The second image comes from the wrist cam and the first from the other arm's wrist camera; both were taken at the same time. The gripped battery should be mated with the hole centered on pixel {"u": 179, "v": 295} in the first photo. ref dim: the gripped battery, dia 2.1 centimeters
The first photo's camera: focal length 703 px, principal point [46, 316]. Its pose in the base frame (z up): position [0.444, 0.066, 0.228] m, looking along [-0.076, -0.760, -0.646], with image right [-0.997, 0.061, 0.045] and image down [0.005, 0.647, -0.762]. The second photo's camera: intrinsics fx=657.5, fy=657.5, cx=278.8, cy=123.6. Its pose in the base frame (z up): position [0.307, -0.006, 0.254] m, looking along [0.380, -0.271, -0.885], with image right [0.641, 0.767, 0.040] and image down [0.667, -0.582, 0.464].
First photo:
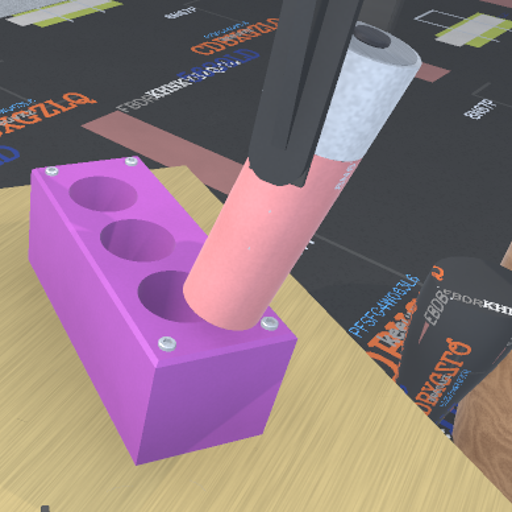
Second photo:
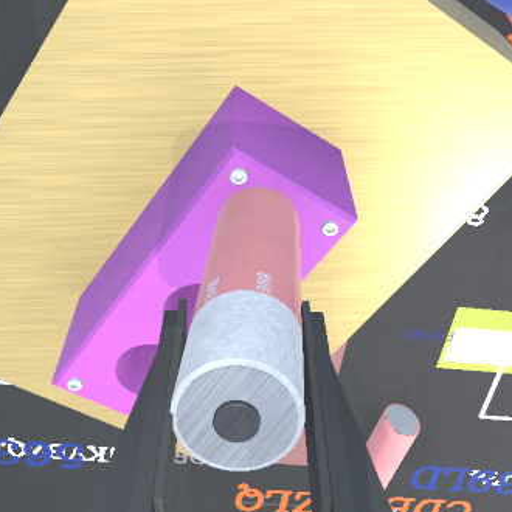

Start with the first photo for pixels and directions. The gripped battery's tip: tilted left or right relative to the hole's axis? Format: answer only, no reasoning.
left
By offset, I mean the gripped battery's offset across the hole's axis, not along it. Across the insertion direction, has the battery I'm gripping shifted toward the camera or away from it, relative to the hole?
It has shifted toward the camera.
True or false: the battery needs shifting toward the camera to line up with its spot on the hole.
False
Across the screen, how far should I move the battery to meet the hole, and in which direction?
10.9 mm to the left
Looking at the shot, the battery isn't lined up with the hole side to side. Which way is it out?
Right
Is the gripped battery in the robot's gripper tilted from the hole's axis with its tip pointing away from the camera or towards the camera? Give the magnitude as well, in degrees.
away, 1°
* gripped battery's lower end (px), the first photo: [221, 301]
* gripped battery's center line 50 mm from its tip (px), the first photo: [317, 132]
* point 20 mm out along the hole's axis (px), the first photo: [192, 233]
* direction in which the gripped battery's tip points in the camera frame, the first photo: [-0.23, 0.69, 0.68]
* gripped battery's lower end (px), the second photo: [258, 224]
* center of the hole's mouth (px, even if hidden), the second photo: [256, 250]
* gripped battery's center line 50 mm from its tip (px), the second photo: [245, 341]
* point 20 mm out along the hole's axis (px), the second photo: [257, 302]
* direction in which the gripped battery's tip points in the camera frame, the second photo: [0.02, -0.28, 0.96]
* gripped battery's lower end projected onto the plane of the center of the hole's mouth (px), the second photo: [258, 214]
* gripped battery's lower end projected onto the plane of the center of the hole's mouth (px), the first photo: [217, 314]
